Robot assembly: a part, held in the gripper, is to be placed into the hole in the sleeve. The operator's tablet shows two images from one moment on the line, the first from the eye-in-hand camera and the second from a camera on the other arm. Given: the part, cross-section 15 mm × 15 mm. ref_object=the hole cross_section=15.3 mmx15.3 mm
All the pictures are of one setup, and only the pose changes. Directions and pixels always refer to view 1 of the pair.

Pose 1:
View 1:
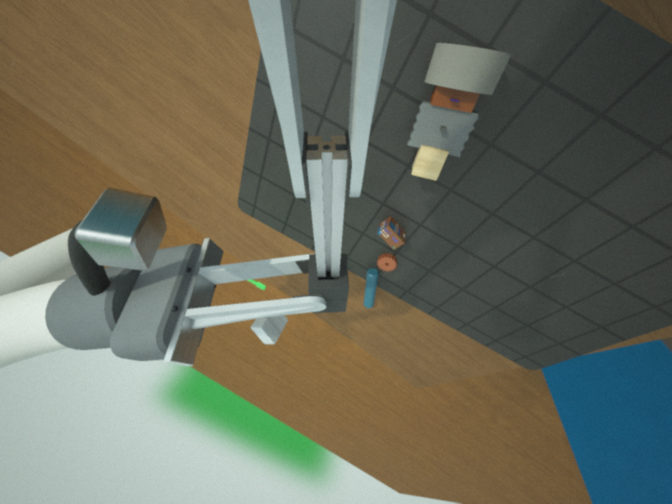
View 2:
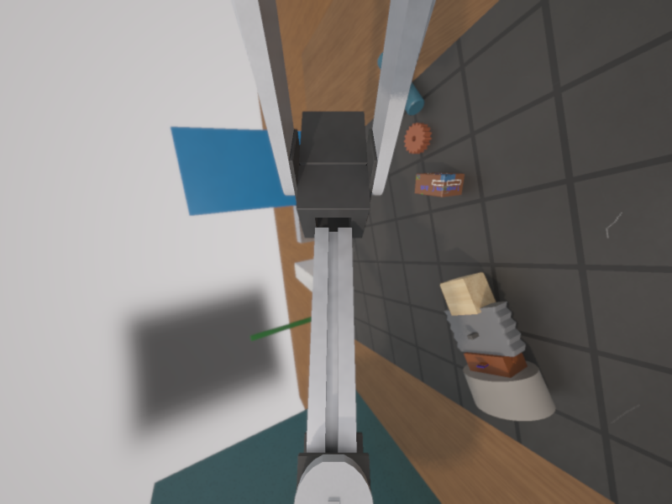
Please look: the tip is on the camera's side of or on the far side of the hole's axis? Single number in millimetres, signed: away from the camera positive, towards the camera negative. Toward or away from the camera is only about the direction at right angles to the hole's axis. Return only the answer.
0.1
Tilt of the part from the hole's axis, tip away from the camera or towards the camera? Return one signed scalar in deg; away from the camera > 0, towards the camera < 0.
0
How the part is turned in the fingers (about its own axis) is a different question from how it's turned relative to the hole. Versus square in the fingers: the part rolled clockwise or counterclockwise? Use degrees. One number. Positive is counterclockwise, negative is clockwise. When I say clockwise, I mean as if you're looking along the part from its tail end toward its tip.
0
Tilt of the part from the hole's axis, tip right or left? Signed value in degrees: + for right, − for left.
-1
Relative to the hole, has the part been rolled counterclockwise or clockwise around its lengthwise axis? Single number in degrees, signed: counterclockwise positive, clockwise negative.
0
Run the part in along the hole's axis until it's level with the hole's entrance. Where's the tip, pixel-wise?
x=328, y=270

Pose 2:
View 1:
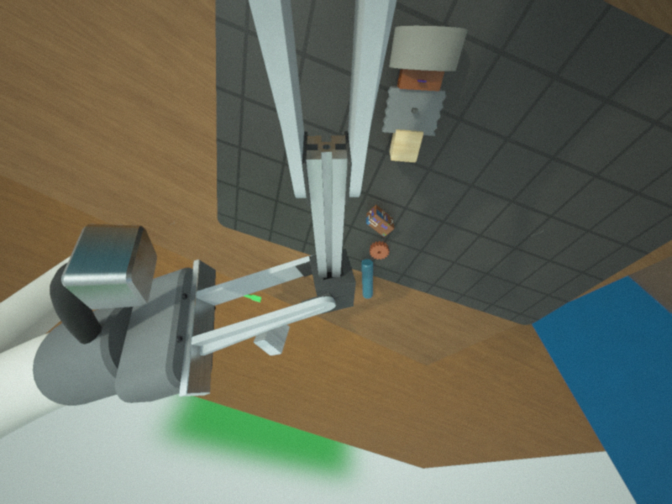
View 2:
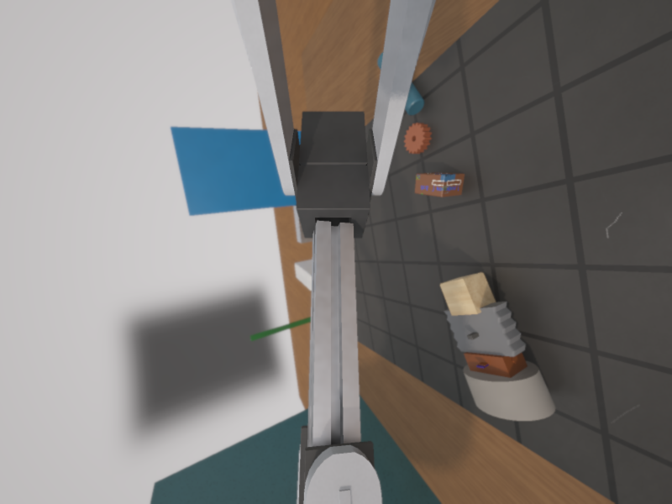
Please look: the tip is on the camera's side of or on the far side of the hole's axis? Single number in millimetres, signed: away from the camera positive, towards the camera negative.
-0.7
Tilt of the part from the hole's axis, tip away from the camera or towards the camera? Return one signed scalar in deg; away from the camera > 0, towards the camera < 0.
-1
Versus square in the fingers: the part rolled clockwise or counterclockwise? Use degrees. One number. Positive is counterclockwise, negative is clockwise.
0
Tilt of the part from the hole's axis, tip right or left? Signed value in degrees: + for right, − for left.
-2
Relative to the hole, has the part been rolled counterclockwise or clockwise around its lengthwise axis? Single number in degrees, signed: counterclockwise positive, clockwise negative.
-11
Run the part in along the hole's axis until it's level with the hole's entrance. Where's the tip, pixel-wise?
x=329, y=269

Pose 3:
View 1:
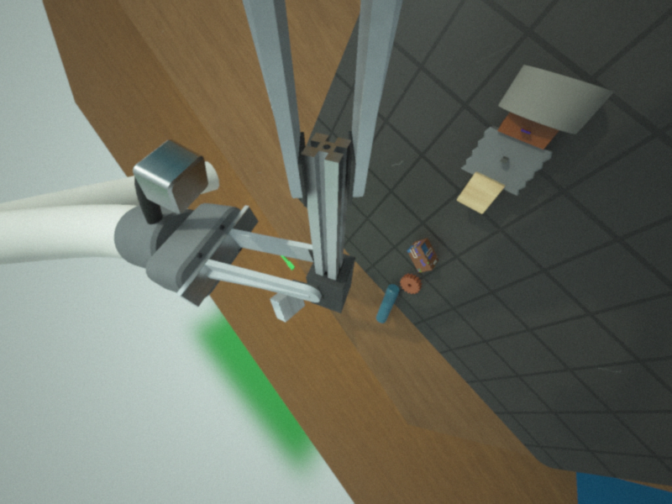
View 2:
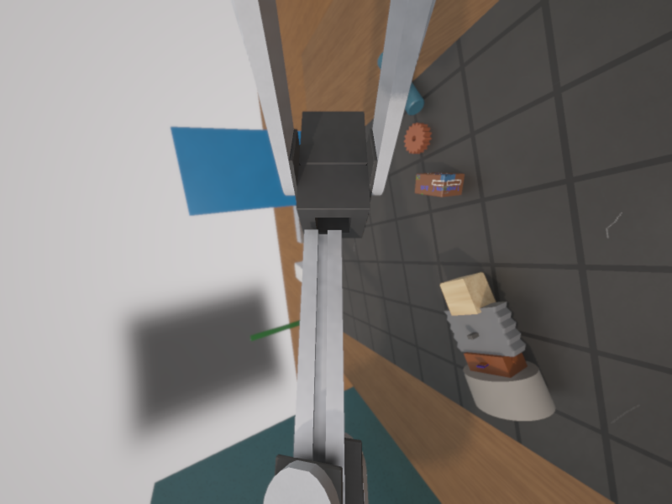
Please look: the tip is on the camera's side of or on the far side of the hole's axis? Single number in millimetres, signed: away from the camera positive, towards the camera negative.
-4.0
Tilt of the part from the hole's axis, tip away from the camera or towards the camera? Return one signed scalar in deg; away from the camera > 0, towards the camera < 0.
0
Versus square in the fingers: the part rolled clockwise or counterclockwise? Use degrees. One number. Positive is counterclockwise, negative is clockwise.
-22
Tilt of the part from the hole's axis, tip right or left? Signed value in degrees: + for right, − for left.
0
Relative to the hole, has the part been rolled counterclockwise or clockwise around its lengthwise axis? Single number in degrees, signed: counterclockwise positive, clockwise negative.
0
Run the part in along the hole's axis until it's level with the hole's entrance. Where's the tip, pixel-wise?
x=329, y=271
